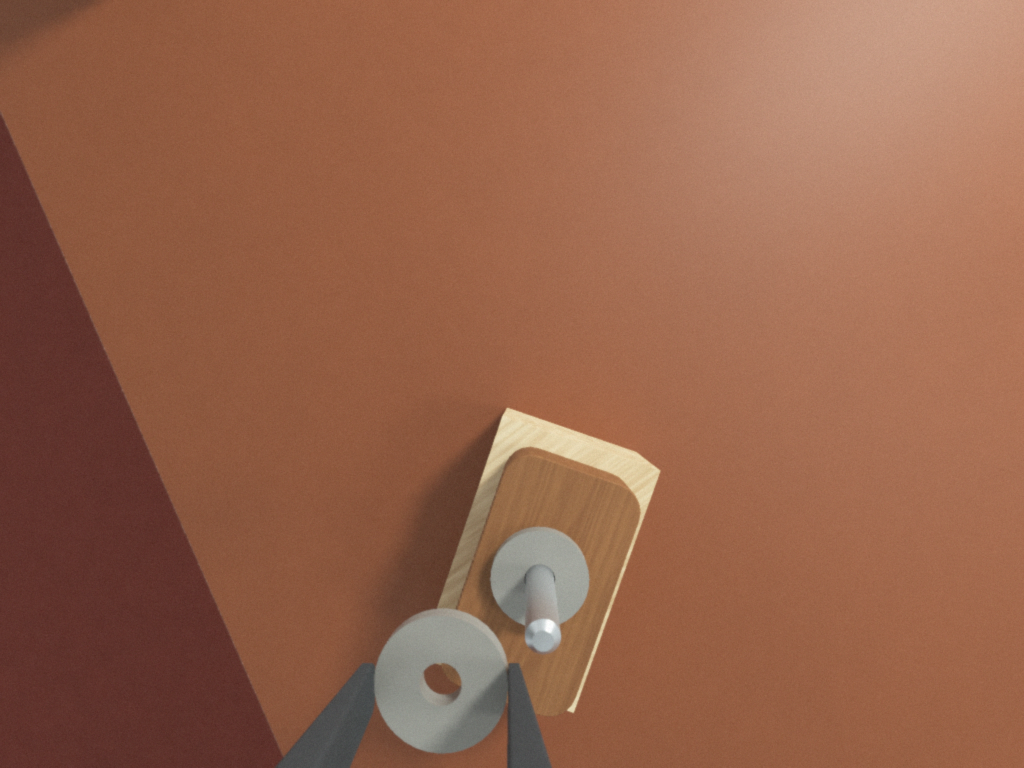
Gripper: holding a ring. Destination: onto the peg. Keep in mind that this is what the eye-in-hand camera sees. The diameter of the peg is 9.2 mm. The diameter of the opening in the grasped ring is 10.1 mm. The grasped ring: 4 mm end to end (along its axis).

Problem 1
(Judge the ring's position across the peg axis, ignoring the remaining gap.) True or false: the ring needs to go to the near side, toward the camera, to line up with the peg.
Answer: True

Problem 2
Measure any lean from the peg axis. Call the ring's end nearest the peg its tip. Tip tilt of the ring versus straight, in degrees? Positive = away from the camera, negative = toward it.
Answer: +3°

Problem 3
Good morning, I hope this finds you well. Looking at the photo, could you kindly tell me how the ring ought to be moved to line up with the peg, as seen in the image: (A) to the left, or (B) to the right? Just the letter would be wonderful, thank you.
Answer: B

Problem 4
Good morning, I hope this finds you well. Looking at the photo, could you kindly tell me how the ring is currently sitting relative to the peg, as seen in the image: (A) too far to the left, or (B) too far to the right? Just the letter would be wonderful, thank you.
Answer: A
